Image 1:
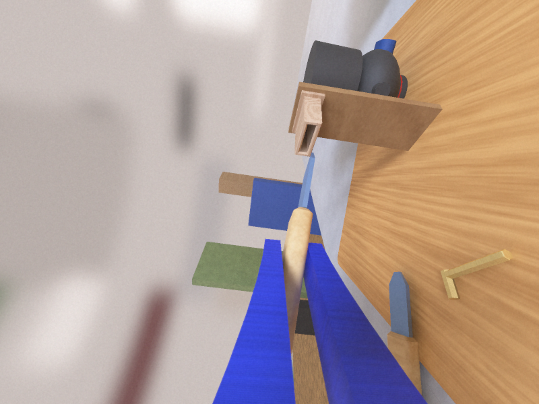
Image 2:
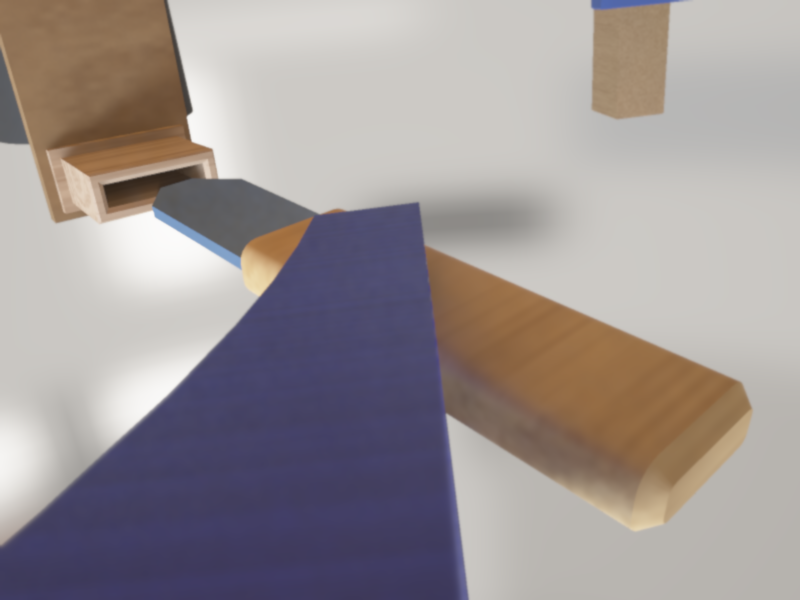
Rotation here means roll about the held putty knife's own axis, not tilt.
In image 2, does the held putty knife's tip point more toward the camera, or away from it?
Away
